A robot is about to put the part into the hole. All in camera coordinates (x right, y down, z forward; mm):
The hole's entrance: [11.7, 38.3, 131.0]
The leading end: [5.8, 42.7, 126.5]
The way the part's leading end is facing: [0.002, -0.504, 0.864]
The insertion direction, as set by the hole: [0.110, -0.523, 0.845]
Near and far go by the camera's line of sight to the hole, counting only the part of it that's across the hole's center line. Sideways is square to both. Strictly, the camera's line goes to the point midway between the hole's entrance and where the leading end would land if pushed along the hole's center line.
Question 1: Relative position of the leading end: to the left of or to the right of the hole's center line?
left
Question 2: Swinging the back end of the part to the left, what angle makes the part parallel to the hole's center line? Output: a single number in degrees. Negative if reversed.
6.2
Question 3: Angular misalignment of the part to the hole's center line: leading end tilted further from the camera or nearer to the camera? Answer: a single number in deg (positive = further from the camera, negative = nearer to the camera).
1.6
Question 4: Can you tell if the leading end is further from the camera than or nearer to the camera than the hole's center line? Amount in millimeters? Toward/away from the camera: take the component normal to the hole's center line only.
1.4 mm further
